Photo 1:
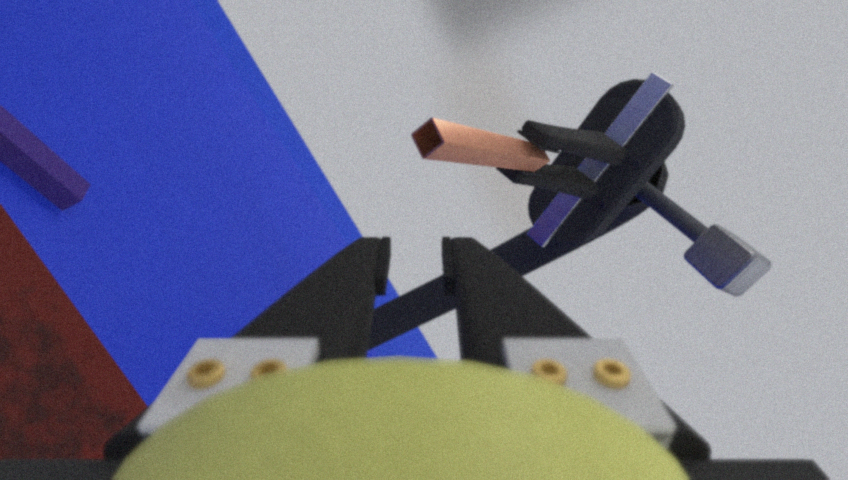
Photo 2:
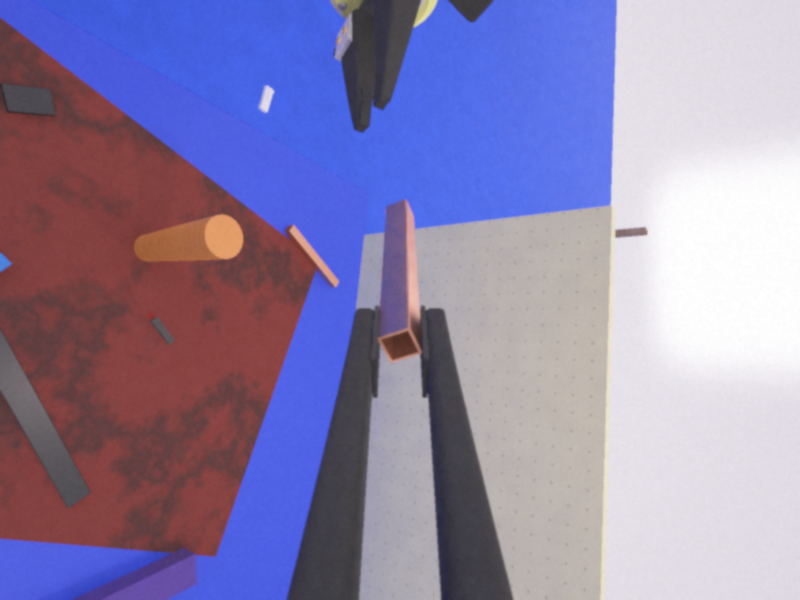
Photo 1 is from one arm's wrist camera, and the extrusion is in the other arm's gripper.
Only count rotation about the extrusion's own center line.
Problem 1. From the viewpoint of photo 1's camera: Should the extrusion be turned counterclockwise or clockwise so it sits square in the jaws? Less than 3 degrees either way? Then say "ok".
counterclockwise

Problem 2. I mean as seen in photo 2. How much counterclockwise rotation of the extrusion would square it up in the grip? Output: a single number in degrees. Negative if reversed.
-22
